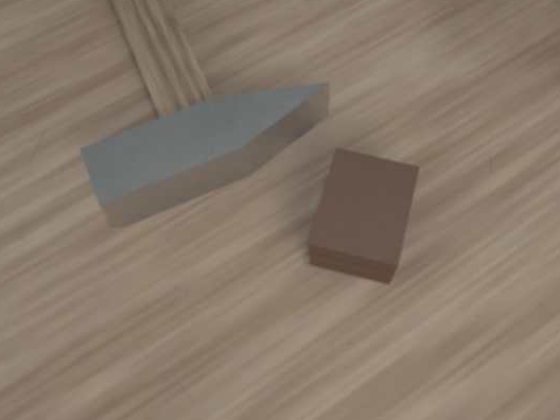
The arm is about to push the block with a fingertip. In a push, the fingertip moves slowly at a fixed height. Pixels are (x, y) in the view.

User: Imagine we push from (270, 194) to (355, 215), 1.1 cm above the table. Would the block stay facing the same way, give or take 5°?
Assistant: Yes
